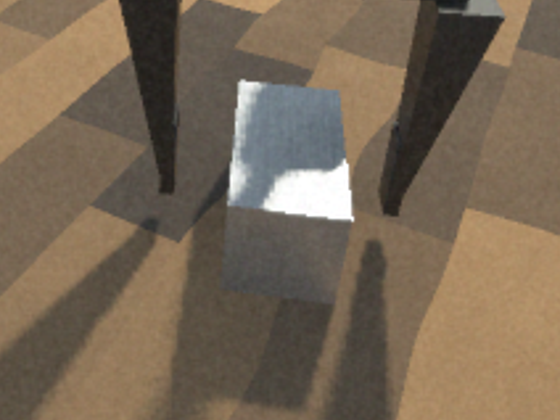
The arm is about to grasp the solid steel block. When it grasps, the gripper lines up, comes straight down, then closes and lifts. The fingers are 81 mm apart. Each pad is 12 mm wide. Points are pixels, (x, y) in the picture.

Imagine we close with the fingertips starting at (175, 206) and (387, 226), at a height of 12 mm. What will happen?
It's held firmly, and lifts cleanly.
